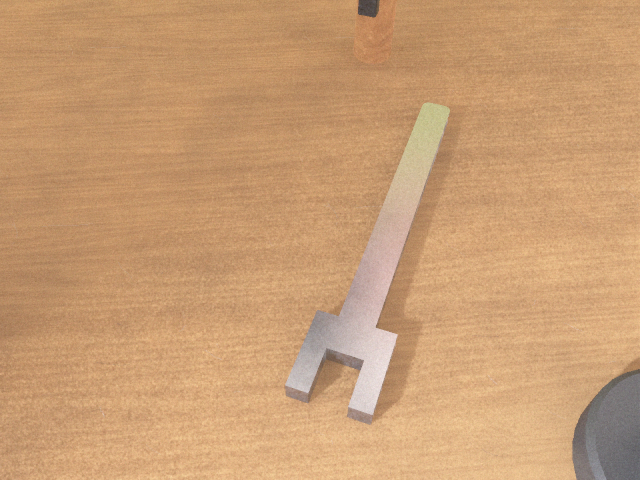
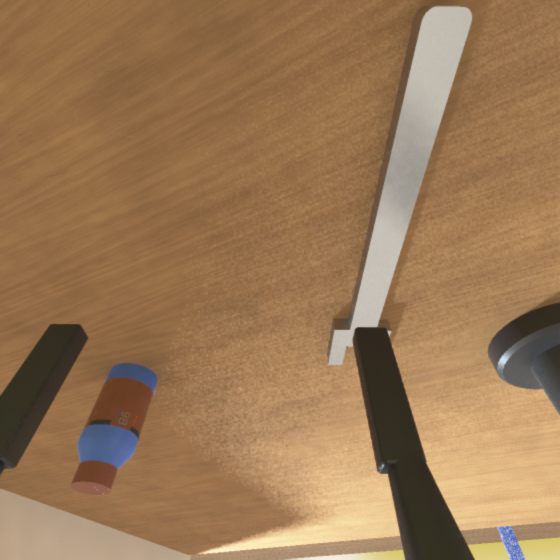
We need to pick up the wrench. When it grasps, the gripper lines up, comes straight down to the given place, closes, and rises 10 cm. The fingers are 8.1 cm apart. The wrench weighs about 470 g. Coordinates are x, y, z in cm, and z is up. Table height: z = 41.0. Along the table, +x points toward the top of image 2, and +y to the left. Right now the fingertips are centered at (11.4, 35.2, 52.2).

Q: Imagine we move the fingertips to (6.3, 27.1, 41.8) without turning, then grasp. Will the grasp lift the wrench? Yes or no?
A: Yes

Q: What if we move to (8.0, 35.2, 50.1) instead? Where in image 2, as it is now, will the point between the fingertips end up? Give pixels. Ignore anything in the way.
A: (236, 347)

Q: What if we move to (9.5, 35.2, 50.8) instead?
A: (230, 337)

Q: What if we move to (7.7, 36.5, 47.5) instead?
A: (214, 308)

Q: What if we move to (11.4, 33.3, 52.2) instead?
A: (279, 332)
